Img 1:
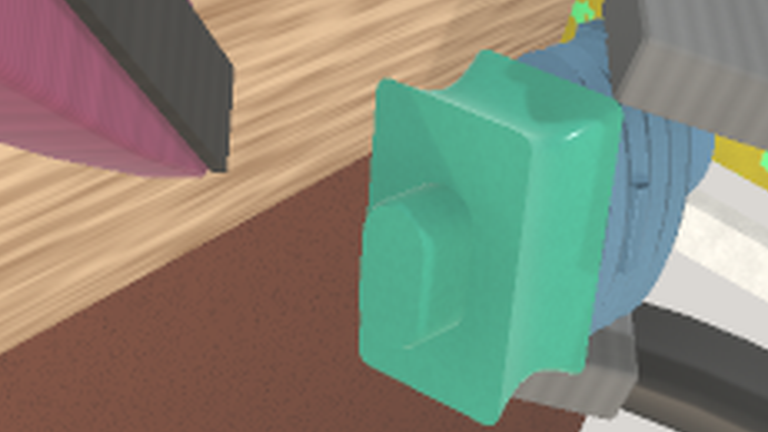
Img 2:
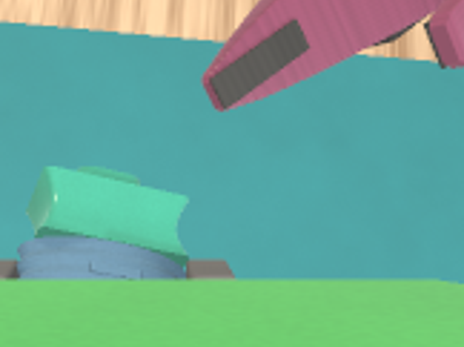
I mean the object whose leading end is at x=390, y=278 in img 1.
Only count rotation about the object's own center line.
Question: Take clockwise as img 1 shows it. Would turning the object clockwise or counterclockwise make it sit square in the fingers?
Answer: Clockwise

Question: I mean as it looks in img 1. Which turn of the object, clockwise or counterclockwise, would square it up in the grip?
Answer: Clockwise

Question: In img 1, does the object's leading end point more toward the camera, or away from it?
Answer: Toward
